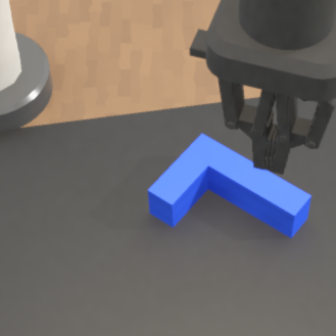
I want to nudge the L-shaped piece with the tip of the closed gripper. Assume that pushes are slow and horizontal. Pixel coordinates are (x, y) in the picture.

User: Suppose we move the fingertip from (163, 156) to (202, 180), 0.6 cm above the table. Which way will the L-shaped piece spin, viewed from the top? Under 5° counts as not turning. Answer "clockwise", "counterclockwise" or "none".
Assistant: none
